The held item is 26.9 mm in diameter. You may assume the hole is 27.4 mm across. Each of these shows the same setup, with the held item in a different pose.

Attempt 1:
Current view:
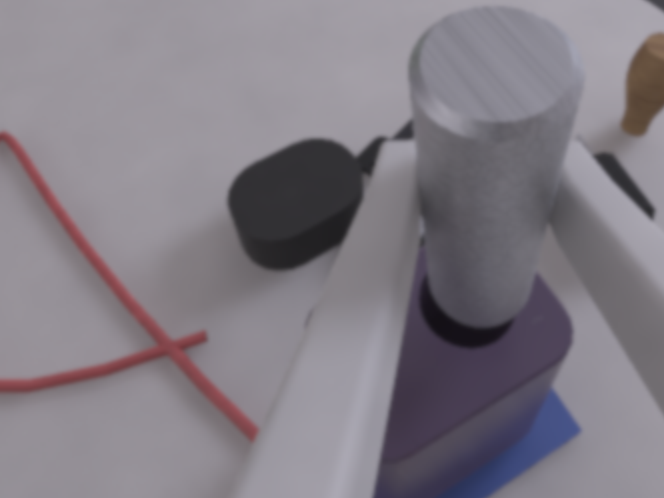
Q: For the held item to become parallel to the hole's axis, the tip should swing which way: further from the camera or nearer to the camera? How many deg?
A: nearer, 7.8°
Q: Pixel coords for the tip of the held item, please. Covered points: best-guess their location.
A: (479, 276)

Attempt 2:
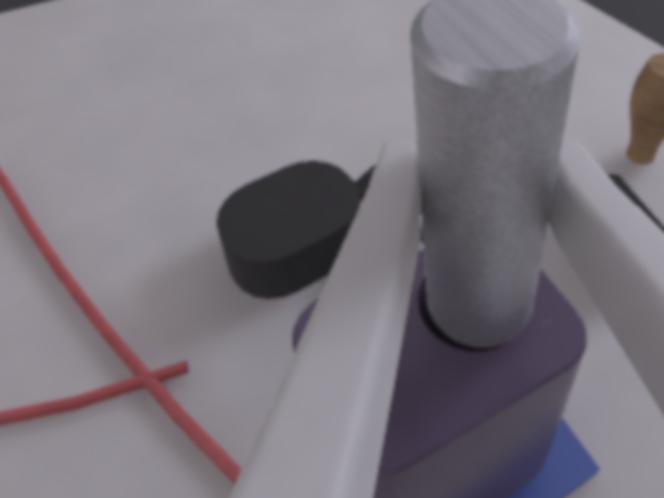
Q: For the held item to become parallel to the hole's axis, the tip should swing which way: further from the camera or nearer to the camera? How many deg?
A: nearer, 6.1°
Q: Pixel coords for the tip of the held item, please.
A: (479, 298)

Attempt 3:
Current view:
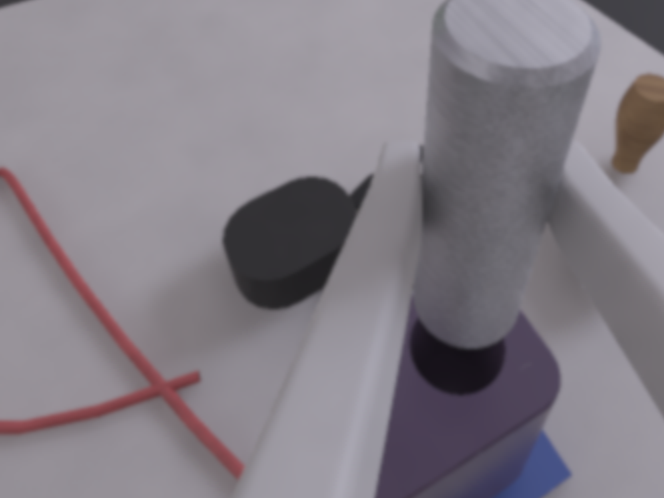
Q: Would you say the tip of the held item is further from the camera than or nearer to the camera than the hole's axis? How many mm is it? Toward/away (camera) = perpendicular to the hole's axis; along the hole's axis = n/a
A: further, 0.1 mm
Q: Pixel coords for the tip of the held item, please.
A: (465, 298)

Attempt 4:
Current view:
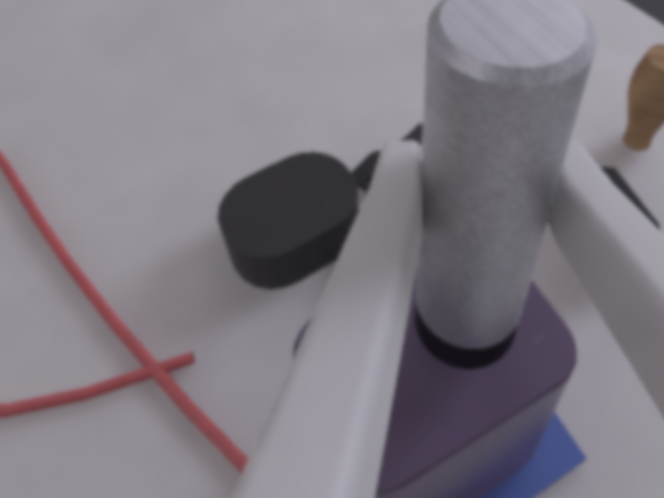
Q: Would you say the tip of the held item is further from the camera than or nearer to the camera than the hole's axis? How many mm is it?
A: further, 0.2 mm
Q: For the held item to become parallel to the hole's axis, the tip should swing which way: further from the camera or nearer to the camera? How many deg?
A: further, 0.2°
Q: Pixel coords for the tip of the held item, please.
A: (468, 299)

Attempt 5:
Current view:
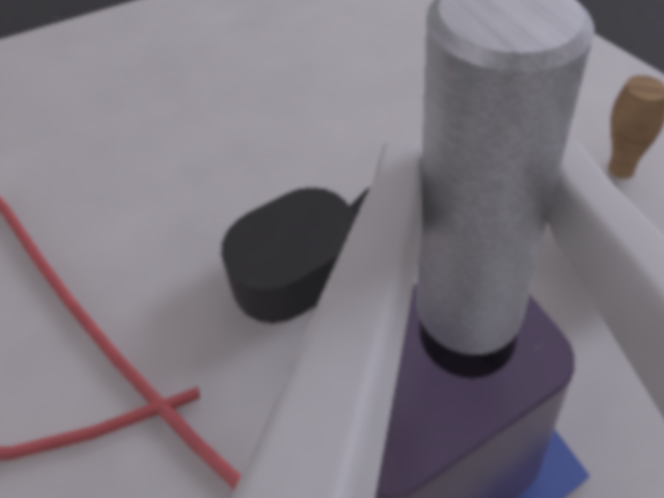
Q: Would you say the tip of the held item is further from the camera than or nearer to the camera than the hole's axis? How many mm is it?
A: nearer, 5.1 mm
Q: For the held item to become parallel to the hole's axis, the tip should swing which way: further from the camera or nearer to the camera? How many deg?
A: nearer, 1.9°
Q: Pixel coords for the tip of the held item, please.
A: (469, 305)
